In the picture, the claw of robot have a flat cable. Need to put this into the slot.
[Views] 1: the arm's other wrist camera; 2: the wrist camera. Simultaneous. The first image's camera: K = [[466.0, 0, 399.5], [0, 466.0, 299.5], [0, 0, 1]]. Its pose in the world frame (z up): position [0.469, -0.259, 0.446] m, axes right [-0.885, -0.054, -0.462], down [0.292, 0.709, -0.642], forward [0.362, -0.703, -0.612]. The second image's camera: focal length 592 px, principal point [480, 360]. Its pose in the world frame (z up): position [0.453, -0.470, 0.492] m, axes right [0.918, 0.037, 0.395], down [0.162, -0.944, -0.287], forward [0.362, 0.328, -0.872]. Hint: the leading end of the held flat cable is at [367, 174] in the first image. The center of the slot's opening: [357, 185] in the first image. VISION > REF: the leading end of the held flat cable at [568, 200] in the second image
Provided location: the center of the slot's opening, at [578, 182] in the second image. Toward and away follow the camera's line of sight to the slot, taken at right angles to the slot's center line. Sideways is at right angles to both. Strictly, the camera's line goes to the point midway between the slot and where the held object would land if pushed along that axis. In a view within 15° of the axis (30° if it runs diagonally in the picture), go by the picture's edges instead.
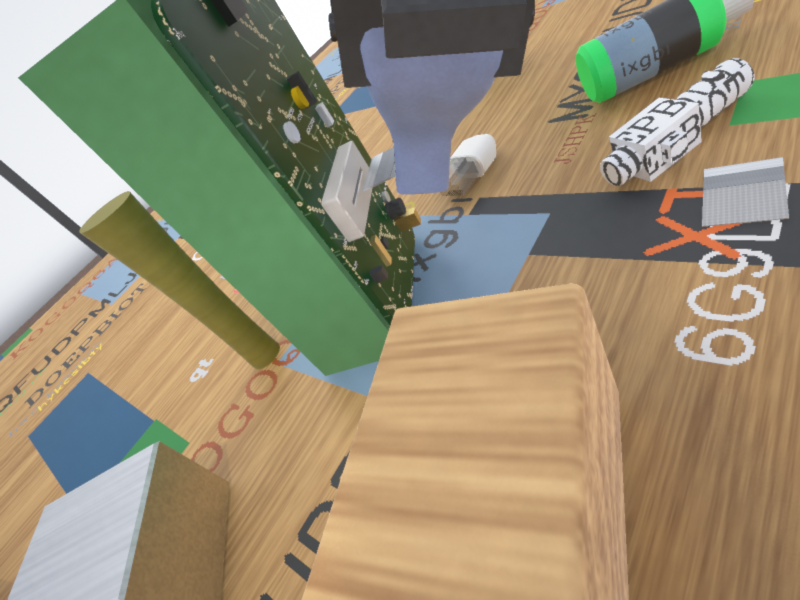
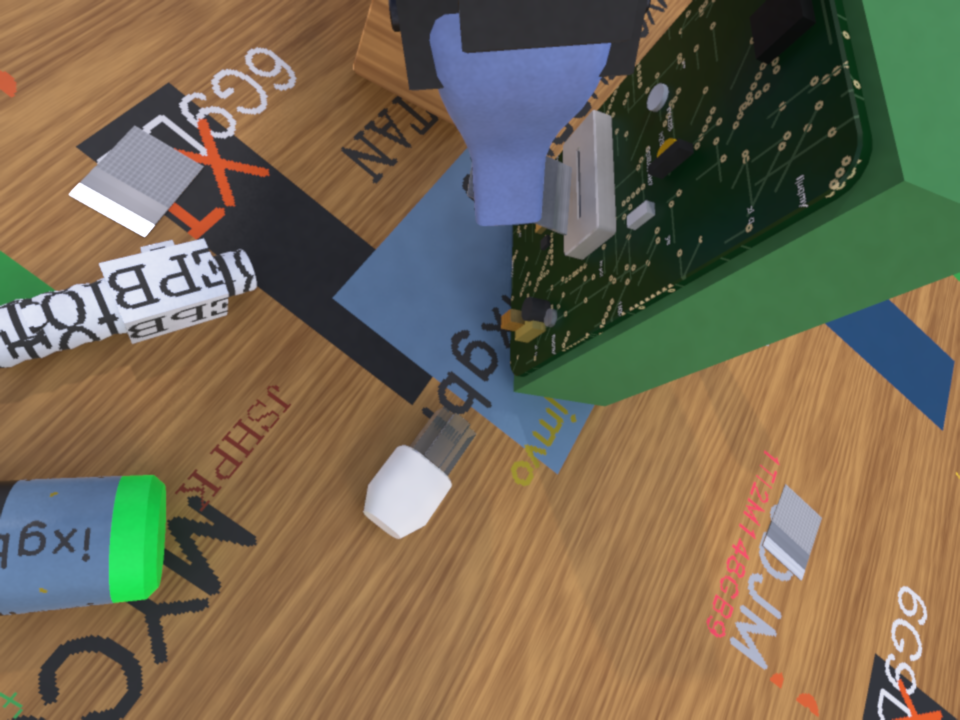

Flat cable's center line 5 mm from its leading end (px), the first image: [381, 167]
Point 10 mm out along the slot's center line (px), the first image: [387, 172]
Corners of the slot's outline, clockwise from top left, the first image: [360, 167], [362, 170], [354, 205], [352, 202]
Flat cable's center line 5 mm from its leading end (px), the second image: [551, 193]
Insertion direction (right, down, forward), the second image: [0.92, 0.16, 0.36]
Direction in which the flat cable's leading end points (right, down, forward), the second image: [0.89, 0.25, 0.39]
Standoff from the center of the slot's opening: 2 mm
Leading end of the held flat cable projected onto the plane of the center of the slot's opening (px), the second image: [577, 203]
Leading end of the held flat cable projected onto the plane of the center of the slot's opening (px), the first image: [360, 177]
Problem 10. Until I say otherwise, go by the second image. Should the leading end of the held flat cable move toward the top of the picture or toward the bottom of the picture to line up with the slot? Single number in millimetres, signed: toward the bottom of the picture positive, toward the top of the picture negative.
-5
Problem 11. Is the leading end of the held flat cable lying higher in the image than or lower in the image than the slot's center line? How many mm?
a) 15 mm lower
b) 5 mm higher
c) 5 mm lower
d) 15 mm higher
c
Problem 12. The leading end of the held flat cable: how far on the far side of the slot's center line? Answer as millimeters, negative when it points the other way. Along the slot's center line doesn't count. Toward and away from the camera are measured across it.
-3
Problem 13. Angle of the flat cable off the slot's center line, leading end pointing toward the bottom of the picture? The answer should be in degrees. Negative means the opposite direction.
+6
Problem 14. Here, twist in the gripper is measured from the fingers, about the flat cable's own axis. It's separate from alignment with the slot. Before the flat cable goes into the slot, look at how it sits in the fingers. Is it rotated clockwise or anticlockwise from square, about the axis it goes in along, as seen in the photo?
It's rotated clockwise from square.
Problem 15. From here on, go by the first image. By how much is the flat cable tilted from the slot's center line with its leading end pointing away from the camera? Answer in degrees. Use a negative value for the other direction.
+6
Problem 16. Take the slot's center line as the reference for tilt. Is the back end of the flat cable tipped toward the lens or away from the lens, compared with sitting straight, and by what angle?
Toward the lens, 6°
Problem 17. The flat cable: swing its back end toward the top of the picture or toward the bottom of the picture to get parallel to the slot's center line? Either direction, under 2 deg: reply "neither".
neither
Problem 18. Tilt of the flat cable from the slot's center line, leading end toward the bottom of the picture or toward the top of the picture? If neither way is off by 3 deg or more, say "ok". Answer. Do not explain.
ok
